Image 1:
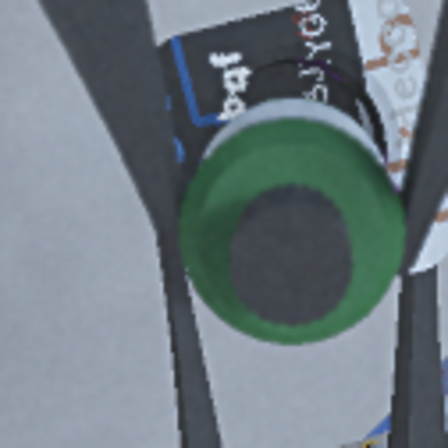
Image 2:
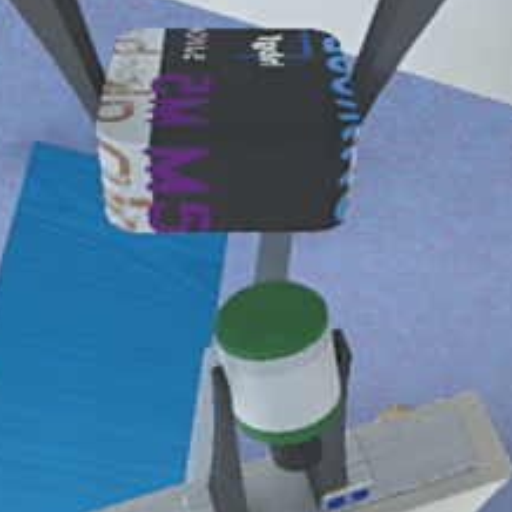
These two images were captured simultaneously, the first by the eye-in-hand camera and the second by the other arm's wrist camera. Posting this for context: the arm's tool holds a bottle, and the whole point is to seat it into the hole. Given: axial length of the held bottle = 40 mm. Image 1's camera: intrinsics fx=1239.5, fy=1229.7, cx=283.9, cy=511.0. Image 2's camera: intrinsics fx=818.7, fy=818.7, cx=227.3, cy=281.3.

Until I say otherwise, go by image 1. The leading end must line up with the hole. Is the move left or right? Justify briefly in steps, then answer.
Leading end at (292, 195), hole at (302, 150)
Gap along the axis ≈ 30.1 mm
Pushed straight in, it lands at (260, 199)
Its miss has a component of 42.2 px left
Scale that way ≈ 6.92 px/mm
Offset = 42.2 / 6.92 = 6.1 mm
Final answer: right
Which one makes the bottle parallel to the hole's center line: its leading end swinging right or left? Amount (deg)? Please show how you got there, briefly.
Leading end at (292, 195)
30 mm back along its center line: (291, 245)
If it were straight, that would be at (339, 189)
The difference has a component of 46.3 px left
At about 10.15 px/mm, that's 46.3 / 10.15 = 4.6 mm
Its back end leans asin(4.6 / 30) = 9° that way, so its leading end points right
Final answer: 9 degrees left
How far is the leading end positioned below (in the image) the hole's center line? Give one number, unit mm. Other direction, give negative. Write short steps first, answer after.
Leading end at (292, 195), hole at (302, 150)
Gap along the axis ≈ 30.1 mm
Pushed straight in, it lands at (260, 199)
Its miss has a component of 49.4 px down in the image
Scale that way ≈ 7.19 px/mm
Offset = 49.4 / 7.19 = 6.9 mm
Final answer: 6.9
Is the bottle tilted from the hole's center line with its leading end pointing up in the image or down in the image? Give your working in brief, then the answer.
Leading end at (292, 195)
30 mm back along its center line: (291, 245)
If it were straight, that would be at (339, 189)
The difference has a component of 55.7 px down in the image
At about 10.51 px/mm, that's 55.7 / 10.51 = 5.3 mm
Its back end leans asin(5.3 / 30) = 10° that way, so its leading end points up in the image
Final answer: up
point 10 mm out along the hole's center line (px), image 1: (314, 146)
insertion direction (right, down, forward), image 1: [-0.15, -0.23, 0.96]
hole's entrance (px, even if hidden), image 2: (228, 160)
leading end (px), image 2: (267, 307)
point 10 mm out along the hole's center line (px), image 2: (228, 207)
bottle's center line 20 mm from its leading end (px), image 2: (283, 385)
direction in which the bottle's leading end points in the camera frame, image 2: [-0.19, -0.83, -0.53]
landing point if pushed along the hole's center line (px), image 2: (273, 176)
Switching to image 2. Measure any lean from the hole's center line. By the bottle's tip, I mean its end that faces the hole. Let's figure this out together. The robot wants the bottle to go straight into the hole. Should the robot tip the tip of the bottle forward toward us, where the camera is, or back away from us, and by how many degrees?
Forward toward us, 7 degrees.
